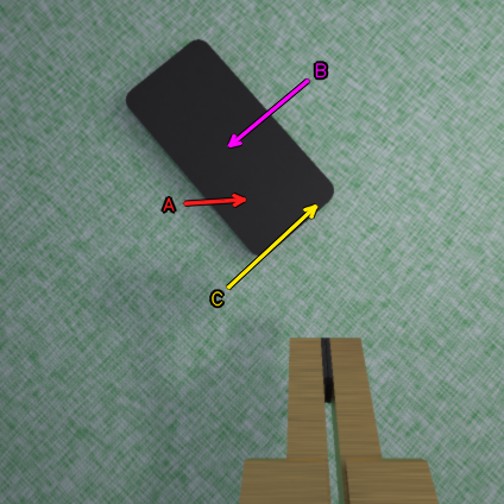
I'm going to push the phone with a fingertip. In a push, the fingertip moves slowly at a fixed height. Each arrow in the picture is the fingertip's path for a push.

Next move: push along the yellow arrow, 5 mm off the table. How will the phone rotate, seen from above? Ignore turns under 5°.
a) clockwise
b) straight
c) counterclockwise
c
